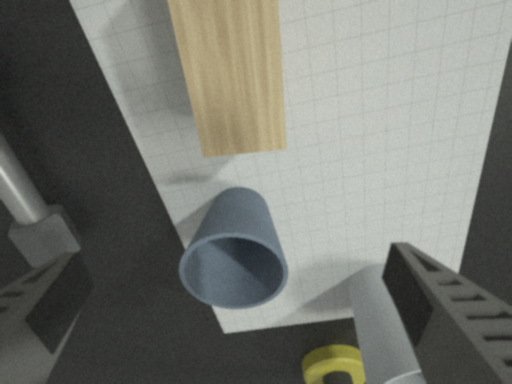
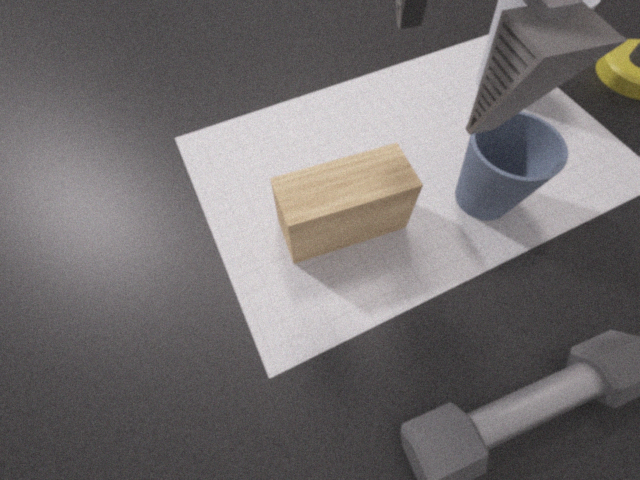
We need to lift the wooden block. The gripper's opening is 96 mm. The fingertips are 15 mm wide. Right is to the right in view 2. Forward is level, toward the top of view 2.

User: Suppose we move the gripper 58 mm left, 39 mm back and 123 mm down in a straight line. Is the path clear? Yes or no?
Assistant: Yes
